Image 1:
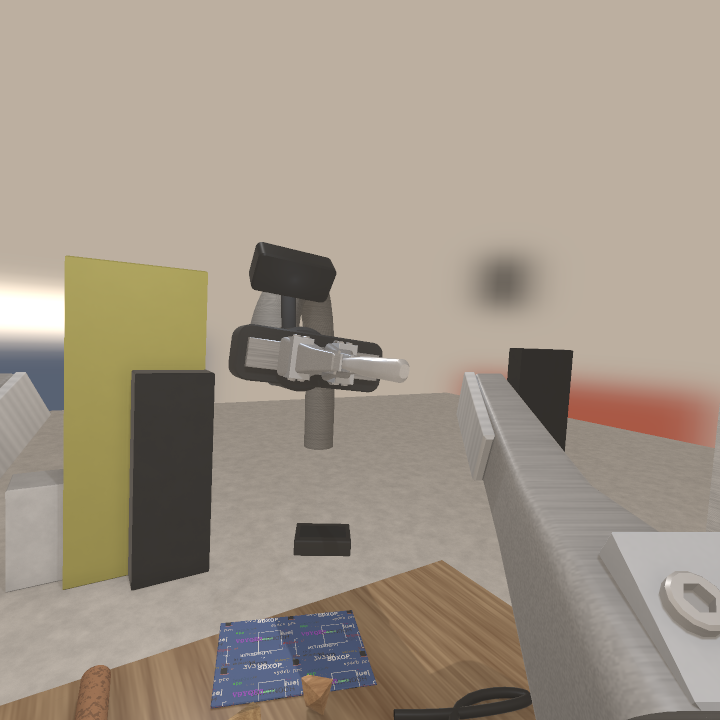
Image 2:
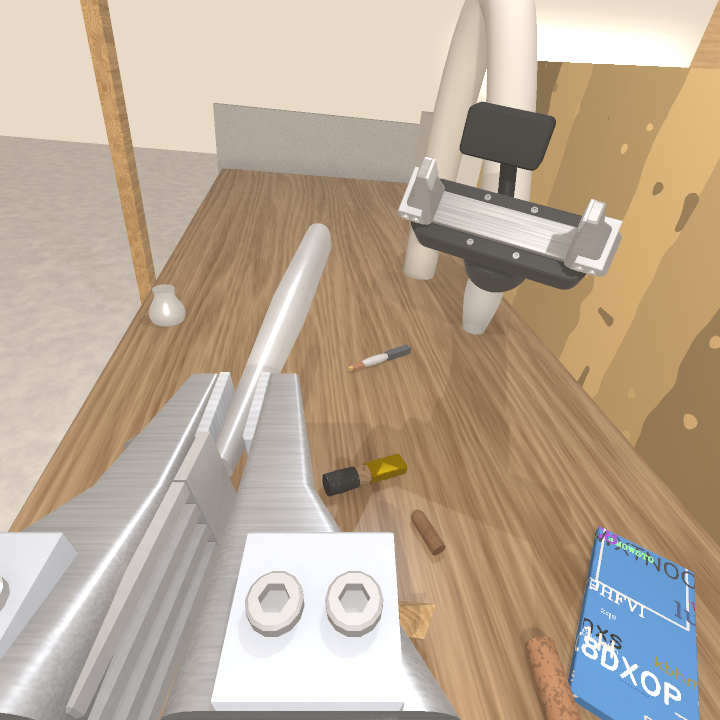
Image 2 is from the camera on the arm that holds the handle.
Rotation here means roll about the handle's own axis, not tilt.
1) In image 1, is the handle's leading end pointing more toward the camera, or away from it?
Toward
